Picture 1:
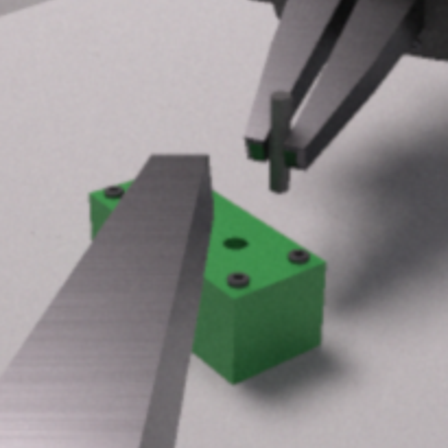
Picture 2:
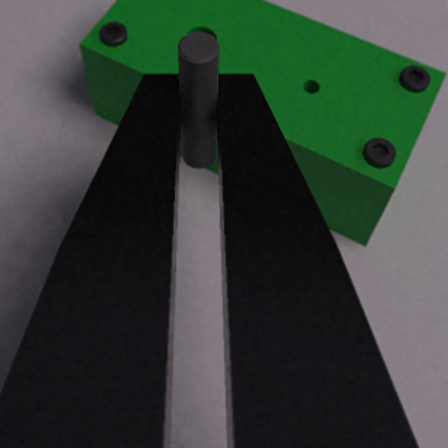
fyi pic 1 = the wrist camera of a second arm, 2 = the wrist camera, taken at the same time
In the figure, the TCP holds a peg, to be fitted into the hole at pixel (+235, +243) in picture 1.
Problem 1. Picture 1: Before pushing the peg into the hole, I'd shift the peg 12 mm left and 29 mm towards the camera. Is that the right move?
Not yet. Swing the peg's top 2 deg away from the camera, pivoting on its tip. Then make that move, and push it straight in.
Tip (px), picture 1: (279, 189)
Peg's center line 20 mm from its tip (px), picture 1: (280, 130)
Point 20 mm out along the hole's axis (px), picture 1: (236, 180)
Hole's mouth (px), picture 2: (200, 39)
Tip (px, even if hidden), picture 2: (198, 155)
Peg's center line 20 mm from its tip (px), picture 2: (198, 91)
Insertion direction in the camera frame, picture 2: [0.00, 0.56, 0.83]
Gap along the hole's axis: 3 mm
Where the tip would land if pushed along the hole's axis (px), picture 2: (198, 162)
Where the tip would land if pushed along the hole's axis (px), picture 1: (278, 197)
